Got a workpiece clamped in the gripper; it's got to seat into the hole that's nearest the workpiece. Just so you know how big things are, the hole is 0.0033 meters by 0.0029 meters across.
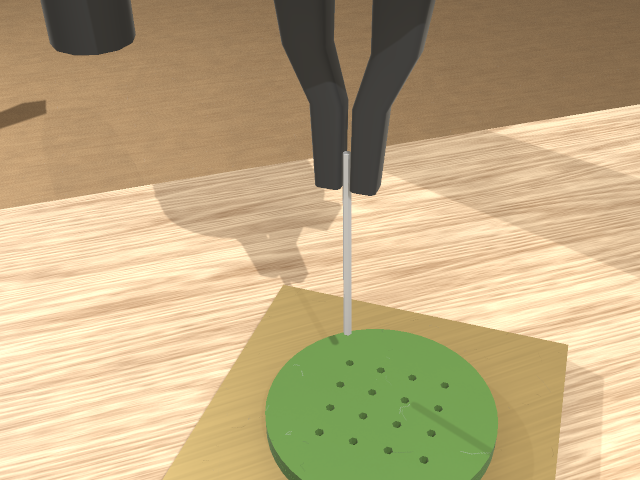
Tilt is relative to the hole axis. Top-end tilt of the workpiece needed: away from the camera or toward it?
The top end needs tilting 3° toward the camera.

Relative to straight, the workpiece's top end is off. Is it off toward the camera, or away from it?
away

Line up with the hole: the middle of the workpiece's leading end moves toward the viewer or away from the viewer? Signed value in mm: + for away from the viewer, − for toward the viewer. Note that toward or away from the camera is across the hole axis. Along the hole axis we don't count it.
0

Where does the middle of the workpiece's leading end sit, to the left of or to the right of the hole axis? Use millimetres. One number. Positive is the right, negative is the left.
-1

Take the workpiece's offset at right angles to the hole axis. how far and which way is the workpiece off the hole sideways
1 mm left

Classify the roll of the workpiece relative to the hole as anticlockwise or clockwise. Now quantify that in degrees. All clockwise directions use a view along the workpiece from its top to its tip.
Can't tell exactly from this view: somewhere between 9° clockwise and 33° anticlockwise. A closer look or another angle would help.
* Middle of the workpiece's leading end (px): (347, 333)
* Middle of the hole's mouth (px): (349, 363)
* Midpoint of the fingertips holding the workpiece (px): (348, 184)
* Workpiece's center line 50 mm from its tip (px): (347, 217)
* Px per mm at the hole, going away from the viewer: 1.9
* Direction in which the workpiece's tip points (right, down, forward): [0.02, 0.85, 0.53]
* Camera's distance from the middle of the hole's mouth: 28.4 cm
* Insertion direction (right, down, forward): [0.00, 0.82, 0.57]

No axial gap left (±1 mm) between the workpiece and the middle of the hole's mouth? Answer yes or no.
No
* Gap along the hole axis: 15 mm
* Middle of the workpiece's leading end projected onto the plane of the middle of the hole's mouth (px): (347, 362)
